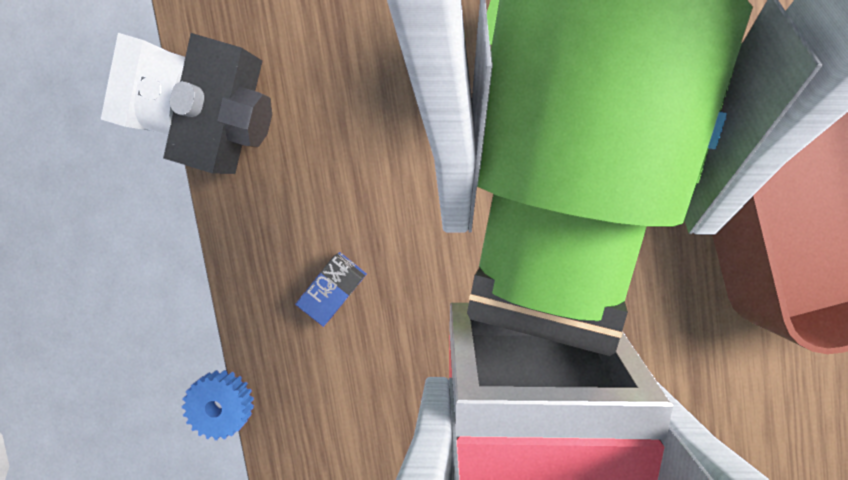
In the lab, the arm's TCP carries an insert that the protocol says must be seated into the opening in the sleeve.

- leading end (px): (541, 310)
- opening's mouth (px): (542, 344)
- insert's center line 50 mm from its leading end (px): (593, 96)
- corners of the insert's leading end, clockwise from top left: (490, 277), (601, 303), (609, 356), (469, 319)
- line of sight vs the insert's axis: 68 deg
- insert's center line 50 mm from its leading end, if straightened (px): (561, 94)
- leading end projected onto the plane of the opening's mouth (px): (539, 331)
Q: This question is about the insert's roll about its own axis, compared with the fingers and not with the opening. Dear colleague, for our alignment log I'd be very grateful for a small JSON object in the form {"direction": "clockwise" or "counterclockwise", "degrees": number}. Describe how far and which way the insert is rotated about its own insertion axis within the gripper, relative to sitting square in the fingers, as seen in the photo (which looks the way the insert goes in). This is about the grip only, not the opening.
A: {"direction": "clockwise", "degrees": 15}
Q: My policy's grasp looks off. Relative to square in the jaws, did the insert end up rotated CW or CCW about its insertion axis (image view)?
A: CW
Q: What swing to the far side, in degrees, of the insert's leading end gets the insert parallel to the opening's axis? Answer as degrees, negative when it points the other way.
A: +5
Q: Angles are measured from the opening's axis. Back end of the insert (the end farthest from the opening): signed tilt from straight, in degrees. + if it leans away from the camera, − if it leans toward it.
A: 5°
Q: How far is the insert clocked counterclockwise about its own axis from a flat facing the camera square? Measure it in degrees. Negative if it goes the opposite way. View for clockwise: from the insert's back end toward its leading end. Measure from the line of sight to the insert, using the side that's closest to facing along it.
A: +2
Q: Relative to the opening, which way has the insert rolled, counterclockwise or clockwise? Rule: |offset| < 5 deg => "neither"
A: clockwise
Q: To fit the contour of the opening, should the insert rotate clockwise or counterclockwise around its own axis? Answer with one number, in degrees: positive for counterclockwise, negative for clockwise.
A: +15
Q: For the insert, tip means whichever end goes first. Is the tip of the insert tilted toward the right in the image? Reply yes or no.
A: no
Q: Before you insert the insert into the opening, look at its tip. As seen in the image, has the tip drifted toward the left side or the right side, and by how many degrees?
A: The left side, 7 degrees
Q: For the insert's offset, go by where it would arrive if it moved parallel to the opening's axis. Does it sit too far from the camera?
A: Yes.
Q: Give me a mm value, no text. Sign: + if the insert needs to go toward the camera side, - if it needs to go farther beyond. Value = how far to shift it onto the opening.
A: 5.8
